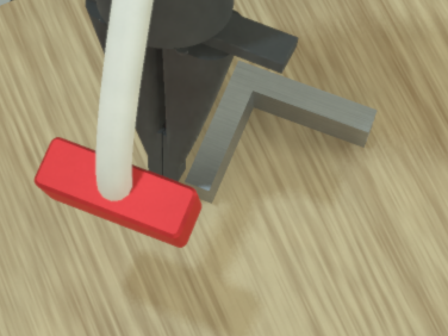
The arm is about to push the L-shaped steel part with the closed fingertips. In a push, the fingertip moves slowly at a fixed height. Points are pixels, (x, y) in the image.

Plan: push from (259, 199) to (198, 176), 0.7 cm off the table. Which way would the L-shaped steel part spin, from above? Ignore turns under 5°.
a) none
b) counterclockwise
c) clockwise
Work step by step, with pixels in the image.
In the image, it goes mostly left.
The center of mass is at (266, 121).
The push's line passes below the center of mass.
Pushing left, below the center of mass, turns it clockwise.
Answer: c
